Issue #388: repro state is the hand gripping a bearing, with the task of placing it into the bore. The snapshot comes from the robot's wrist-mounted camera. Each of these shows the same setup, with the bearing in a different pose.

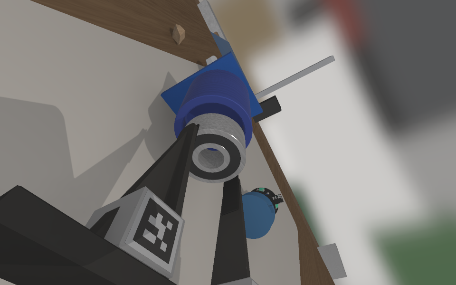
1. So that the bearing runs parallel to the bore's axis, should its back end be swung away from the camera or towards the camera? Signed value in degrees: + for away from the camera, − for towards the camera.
0.0
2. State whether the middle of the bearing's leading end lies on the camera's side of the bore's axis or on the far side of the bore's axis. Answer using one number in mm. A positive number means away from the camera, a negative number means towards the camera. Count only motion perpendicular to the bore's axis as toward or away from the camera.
2
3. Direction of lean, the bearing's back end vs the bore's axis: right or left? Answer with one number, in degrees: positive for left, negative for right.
0.0
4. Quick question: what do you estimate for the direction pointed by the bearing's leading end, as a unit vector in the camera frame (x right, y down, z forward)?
[0.04, -0.59, 0.81]

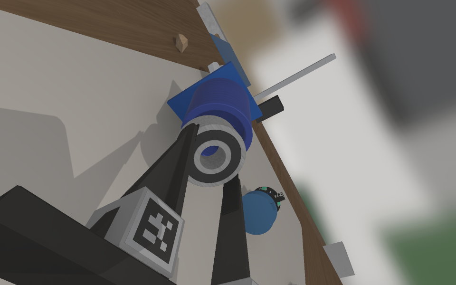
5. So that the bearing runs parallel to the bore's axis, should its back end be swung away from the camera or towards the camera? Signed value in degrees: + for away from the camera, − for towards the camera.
13.8
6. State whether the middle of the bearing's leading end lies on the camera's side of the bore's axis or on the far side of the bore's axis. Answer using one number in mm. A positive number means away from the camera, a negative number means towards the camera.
-4
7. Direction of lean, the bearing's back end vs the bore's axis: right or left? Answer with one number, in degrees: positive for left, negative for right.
-14.9
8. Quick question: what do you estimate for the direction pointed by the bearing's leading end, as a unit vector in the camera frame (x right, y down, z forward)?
[-0.25, -0.40, 0.88]

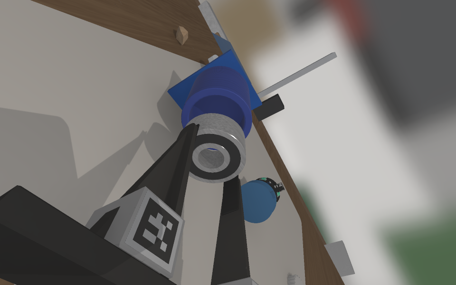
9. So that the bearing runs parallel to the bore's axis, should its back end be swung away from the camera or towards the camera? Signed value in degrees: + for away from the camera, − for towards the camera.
0.0
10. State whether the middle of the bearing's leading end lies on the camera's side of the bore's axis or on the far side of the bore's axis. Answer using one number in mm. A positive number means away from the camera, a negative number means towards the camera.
0
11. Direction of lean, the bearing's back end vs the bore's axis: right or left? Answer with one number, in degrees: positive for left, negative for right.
0.0
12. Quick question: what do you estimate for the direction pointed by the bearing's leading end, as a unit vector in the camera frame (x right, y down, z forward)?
[0.04, -0.59, 0.81]

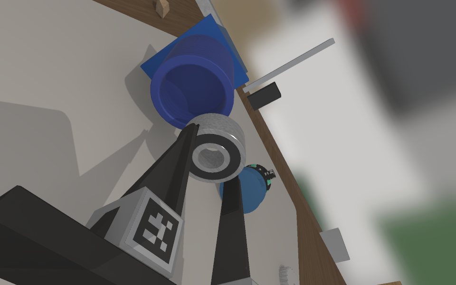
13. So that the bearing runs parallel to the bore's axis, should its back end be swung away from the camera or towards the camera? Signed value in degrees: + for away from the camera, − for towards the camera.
2.3
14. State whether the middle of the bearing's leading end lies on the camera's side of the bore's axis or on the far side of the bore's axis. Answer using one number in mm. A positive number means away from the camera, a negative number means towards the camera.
20
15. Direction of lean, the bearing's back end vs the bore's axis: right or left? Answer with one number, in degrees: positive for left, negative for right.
1.4
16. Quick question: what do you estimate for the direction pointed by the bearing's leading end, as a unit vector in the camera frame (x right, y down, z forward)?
[0.04, -0.59, 0.81]

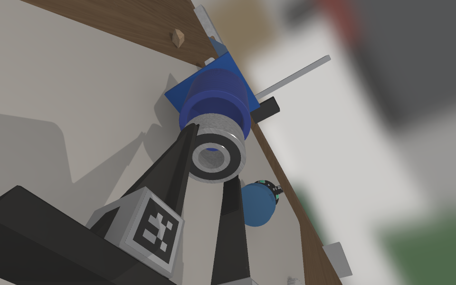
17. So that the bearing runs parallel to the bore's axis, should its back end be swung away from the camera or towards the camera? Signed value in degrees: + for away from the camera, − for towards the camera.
0.3
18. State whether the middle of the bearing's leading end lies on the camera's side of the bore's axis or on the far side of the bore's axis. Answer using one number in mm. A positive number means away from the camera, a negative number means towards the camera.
0
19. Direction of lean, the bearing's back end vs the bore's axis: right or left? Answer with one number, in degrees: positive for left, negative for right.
-0.6
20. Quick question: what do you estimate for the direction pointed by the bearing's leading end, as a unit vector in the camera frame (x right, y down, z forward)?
[0.01, -0.57, 0.82]

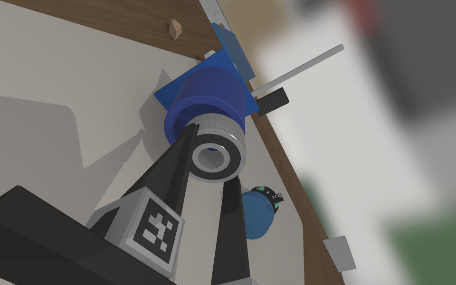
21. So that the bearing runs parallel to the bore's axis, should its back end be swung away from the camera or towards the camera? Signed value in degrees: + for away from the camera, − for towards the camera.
2.1
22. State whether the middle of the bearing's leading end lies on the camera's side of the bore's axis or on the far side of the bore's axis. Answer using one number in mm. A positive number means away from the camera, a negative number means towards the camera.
3
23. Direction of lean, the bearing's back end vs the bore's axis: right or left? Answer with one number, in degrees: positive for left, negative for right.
-0.7
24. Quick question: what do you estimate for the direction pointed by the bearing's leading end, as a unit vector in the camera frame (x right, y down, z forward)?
[0.04, -0.59, 0.81]

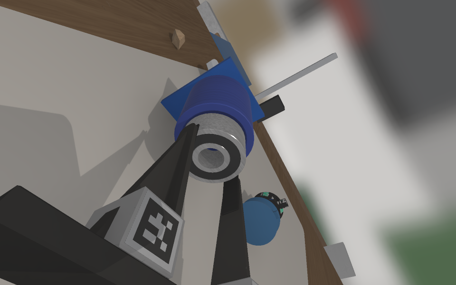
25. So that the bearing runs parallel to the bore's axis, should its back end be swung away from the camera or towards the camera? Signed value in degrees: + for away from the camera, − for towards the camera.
-0.1
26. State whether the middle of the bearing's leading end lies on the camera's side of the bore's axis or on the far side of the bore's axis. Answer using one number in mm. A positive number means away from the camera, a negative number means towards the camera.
0
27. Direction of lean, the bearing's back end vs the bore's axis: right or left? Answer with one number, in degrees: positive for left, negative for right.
0.1
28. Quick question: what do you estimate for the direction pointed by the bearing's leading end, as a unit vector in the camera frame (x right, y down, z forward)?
[0.04, -0.59, 0.81]
